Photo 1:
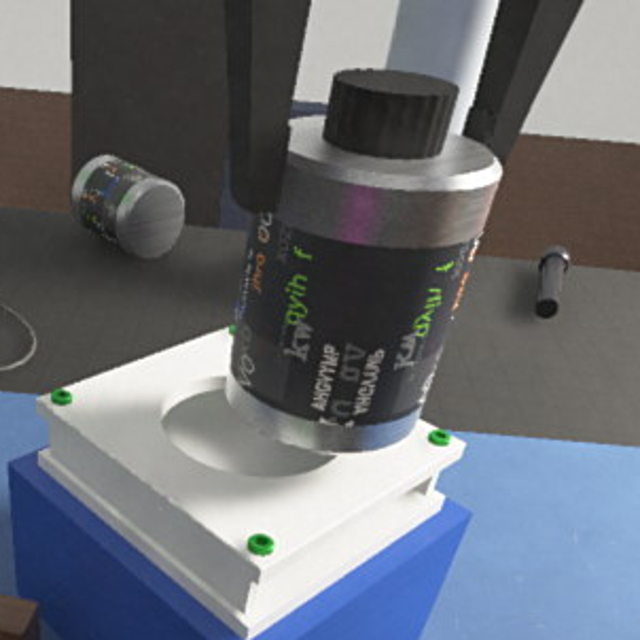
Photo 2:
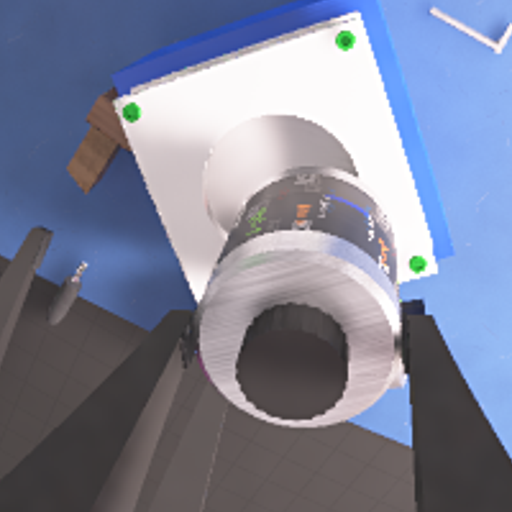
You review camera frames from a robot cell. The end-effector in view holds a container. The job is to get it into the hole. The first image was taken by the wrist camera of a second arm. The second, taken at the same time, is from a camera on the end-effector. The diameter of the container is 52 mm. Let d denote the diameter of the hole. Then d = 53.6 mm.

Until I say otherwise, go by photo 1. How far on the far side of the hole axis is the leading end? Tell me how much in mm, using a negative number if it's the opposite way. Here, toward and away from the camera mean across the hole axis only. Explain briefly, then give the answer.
Photo 1: leading end at x=319, y=403, hole at x=252, y=421
Photo 2: leading end at x=314, y=240, hole at x=280, y=191
Let g be the gap along the axis, d the offset away from photo 1's camera, and s the offset to the right in photo 1
s ≈ 17.2 mm
In photo 1 it looks 7.4 mm out along the axis: 0.85 g + 0.53 d - 0.02 s = 7.4
In photo 2 it looks 11.0 mm out along the axis: 0.36 g - 0.9 d + 0.26 s = 11.0
Solving: g = 10.9 mm, d = -2.9 mm
Answer: -2.9
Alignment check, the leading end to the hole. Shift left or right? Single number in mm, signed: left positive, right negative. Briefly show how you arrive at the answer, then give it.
Leading end at x=319, y=403, hole at x=252, y=421
Gap along the axis ≈ 11.0 mm
Pushed straight in, it lands at x=311, y=437
Its miss has a component of 60.7 px right
Scale that way ≈ 3.53 px/mm
Offset = 60.7 / 3.53 = 17.2 mm
Answer: 17.2
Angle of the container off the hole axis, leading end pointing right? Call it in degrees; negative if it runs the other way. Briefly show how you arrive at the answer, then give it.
Leading end at x=319, y=403
50 mm back along its center line: x=362, y=219
If it were straight, that would be at x=361, y=219
The difference has a component of 1.1 px right
At about 4.39 px/mm, that's 1.1 / 4.39 = 0.3 mm
Its tail end leans asin(0.3 / 50) = 0° that way
Answer: 0
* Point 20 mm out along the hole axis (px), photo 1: x=263, y=359
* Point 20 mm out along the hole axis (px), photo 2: x=272, y=213
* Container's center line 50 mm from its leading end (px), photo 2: x=301, y=315
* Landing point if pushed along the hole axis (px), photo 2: x=317, y=227
